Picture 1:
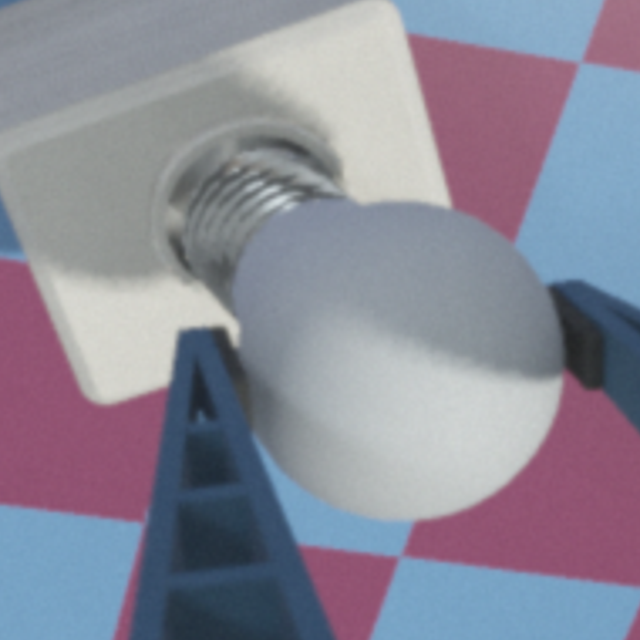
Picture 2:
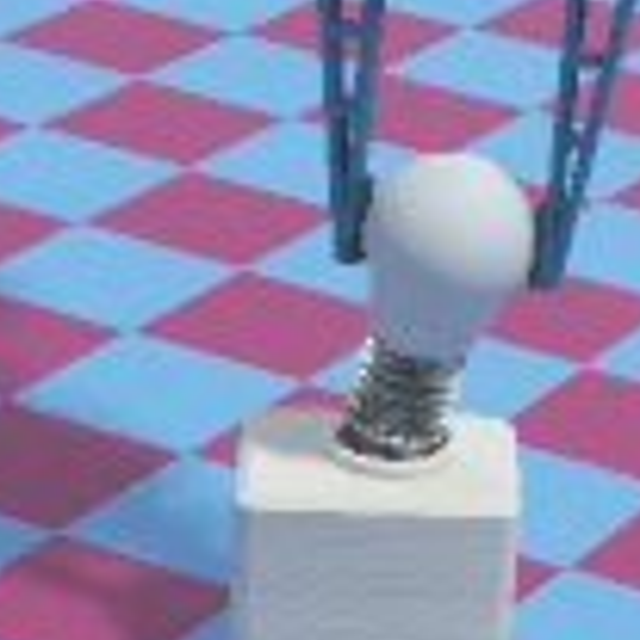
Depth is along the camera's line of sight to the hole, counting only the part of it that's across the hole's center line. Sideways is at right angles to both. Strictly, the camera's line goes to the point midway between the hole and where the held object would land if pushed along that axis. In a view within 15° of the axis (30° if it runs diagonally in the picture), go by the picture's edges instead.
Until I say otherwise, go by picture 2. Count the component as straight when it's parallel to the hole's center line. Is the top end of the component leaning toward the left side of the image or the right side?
Right side
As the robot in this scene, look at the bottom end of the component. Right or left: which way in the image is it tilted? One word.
left
